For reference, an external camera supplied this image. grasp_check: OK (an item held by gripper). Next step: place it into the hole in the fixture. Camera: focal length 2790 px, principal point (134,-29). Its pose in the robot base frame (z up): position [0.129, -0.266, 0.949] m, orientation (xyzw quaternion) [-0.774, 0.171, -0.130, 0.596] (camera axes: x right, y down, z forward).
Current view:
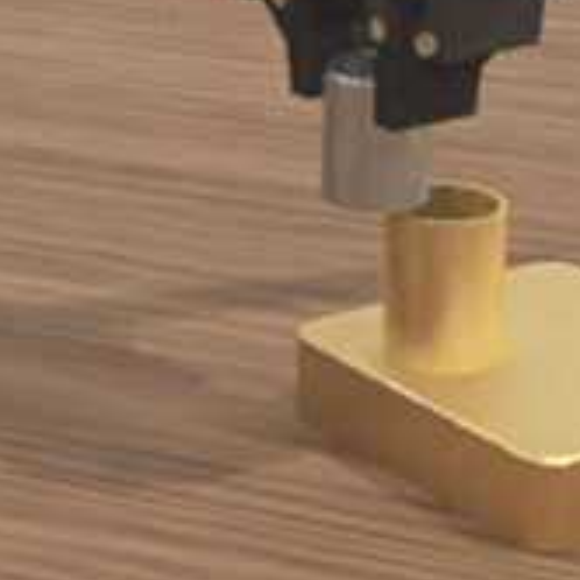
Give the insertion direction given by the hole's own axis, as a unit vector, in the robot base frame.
[0.00, 0.00, -1.00]
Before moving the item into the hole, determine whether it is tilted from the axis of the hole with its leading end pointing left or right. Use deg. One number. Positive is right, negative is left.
-1
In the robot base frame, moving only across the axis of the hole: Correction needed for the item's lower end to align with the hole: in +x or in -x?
+x
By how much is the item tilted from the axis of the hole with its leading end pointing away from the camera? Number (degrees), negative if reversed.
+1
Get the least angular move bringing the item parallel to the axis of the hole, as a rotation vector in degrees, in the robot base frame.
[-2, 0, 0]
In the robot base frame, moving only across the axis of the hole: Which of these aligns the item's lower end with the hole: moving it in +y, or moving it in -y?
-y
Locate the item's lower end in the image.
(373,193)
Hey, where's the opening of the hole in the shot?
(445,203)
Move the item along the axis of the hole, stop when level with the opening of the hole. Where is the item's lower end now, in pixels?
(373,201)
